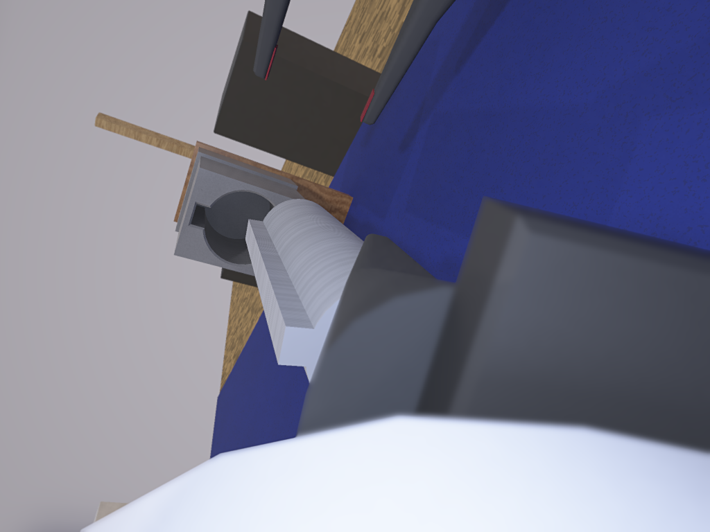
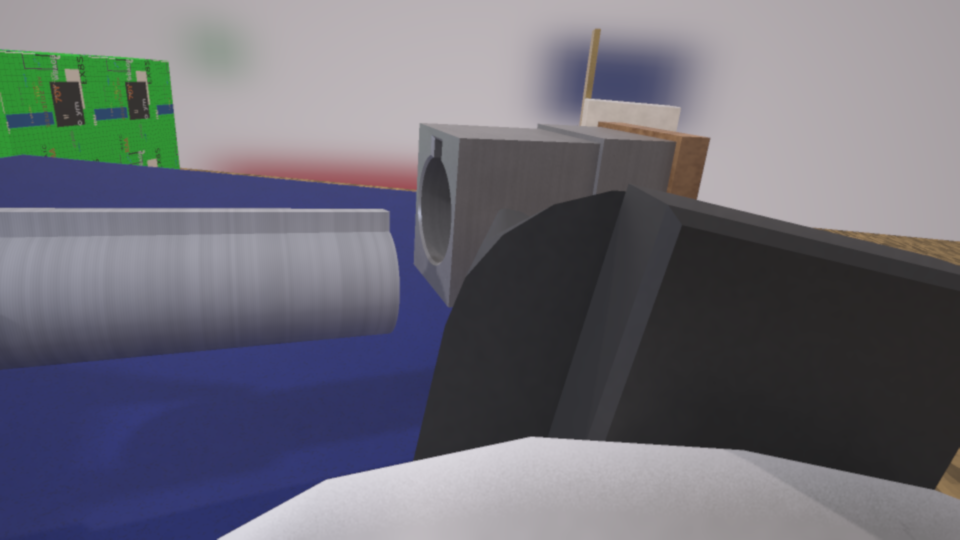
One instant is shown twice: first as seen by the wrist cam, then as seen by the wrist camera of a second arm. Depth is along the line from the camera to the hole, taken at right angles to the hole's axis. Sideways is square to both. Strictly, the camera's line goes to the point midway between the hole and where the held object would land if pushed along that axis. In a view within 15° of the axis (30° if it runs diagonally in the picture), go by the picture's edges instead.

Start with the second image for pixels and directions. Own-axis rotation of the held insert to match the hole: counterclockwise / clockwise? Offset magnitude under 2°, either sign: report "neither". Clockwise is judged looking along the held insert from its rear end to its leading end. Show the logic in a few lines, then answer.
Across its leading end, its midline runs from (385, 338) to (385, 219)
Matched to the hole, that would run from (382, 335) to (388, 220)
So it's rolled about 8° counterclockwise
So: Clockwise
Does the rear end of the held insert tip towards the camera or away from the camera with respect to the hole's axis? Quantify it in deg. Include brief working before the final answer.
If it were straight, the held insert would be seen about 78° from end-on
It's seen about 76° from end-on
Its rear end leans 78 - 76 = 2° towards the camera, so its leading end points away from the camera
So: Towards, 2°
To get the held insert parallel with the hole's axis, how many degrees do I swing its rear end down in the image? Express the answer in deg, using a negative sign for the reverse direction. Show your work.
Leading end at (385, 280)
50 mm back along its center line: (238, 288)
If it were straight, that would be at (238, 289)
The difference has a component of 1.9 px up in the image
At about 2.97 px/mm, that's 1.9 / 2.97 = 0.6 mm
Its rear end leans asin(0.6 / 50) = 1° that way, so its leading end points down in the image
So: 1
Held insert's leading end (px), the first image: (298, 237)
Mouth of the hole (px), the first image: (244, 229)
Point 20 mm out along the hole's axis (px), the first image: (247, 239)
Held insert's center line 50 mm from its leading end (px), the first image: (317, 265)
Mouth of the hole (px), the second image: (433, 210)
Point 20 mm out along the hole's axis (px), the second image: (381, 211)
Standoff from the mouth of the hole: 20.0 mm
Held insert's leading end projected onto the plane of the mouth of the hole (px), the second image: (436, 277)
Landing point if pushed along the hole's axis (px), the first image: (291, 227)
